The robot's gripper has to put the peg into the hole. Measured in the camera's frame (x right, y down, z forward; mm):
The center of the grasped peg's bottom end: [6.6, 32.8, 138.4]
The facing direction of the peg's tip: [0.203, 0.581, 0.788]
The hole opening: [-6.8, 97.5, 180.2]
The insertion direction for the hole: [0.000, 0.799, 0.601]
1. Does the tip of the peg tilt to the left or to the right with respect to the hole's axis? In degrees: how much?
12° right
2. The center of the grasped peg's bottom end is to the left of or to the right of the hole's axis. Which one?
Right
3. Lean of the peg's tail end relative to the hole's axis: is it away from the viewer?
No
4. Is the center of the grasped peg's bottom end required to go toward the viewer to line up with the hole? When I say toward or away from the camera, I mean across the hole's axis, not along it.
Yes
